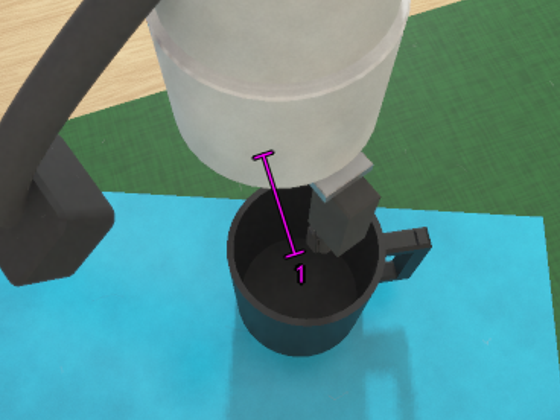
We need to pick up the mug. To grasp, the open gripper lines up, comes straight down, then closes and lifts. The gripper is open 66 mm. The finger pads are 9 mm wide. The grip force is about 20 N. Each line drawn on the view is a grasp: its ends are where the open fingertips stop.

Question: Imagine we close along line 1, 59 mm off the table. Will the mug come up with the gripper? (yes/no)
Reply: yes
